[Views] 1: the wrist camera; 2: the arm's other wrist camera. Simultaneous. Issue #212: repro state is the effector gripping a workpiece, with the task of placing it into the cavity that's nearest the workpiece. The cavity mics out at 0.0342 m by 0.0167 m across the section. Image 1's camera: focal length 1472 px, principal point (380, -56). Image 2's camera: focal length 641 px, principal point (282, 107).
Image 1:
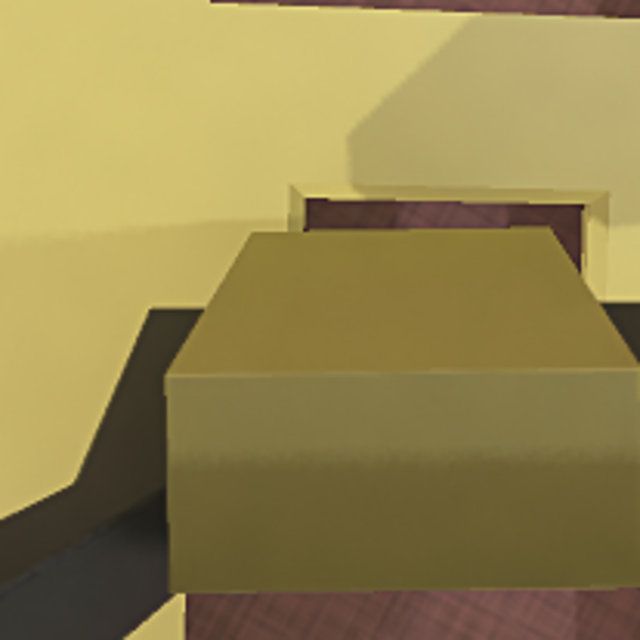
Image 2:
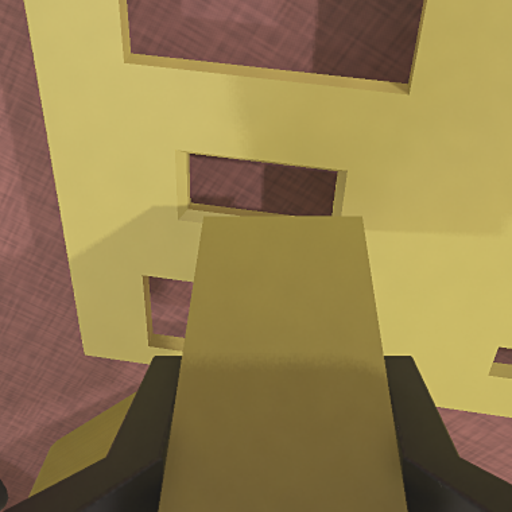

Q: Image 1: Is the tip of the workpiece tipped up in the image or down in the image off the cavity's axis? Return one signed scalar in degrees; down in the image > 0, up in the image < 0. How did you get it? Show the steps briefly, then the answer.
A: Tip at (401, 297)
50 mm back along its center line: (404, 437)
If it were straight, that would be at (487, 441)
The difference has a component of 5.2 px up in the image
At about 13.59 px/mm, that's 5.2 / 13.59 = 0.4 mm
Its rear end leans asin(0.4 / 50) = 0° that way
Final answer: 0

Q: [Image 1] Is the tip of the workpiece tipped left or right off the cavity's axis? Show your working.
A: Tip at (401, 297)
50 mm back along its center line: (404, 437)
If it were straight, that would be at (487, 441)
The difference has a component of 82.5 px left
At about 13.33 px/mm, that's 82.5 / 13.33 = 6.2 mm
Its rear end leans asin(6.2 / 50) = 7° that way, so its tip points right
Final answer: Right

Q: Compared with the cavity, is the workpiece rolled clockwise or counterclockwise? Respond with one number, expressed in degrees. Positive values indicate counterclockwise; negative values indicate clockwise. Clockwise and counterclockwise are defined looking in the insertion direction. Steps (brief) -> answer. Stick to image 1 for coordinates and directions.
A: Across its tip, its midline runs from (252, 300) to (550, 295)
Matched to the cavity, that would run from (253, 291) to (550, 304)
So it's rolled about 3° counterclockwise
Final answer: 3

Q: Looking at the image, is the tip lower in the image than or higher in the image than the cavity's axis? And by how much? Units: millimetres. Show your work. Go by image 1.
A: Tip at (401, 297), cavity at (448, 275)
Gap along the axis ≈ 13.2 mm
Pushed straight in, it lands at (387, 273)
Its miss has a component of 3.1 px up in the image
Scale that way ≈ 8.57 px/mm
Offset = 3.1 / 8.57 = 0.4 mm
Final answer: 0.4 mm higher

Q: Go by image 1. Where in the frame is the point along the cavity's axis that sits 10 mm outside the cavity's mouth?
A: (462, 293)

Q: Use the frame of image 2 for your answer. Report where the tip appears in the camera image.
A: (282, 241)

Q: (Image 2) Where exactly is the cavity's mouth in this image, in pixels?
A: (258, 196)

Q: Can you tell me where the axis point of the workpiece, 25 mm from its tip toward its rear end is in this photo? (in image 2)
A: (282, 343)

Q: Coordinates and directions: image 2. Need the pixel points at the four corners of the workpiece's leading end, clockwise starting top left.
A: (203, 215), (362, 215), (357, 266), (208, 266)

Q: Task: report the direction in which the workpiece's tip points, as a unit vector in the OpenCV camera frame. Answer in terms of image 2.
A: [0.00, -0.54, 0.84]

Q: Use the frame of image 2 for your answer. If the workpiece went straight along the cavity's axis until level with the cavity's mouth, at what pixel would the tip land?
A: (290, 200)

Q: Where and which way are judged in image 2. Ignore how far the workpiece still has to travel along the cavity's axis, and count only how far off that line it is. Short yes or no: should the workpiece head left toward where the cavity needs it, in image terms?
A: Yes

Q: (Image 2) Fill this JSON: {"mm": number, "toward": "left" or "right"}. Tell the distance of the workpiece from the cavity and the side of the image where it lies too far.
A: {"mm": 7.2, "toward": "right"}
